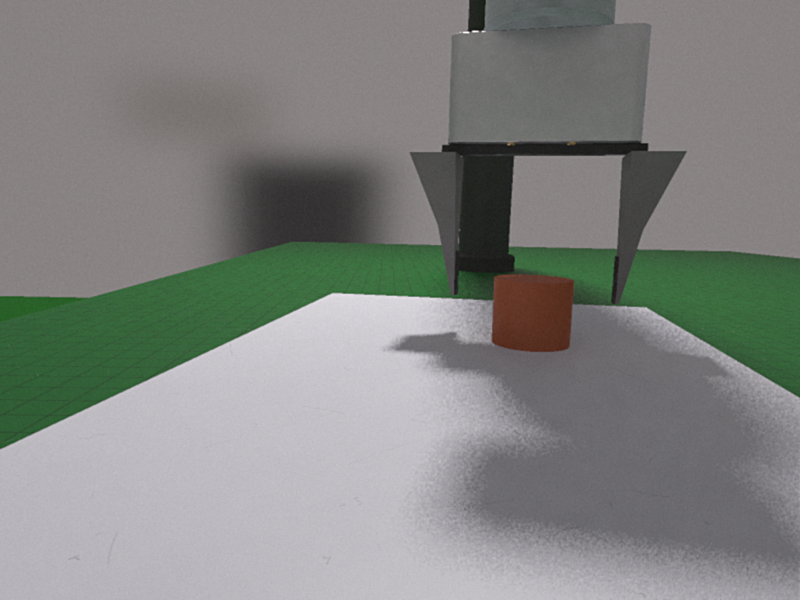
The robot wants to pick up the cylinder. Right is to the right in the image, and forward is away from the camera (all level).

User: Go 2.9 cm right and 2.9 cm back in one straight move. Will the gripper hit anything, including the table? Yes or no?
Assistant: Yes
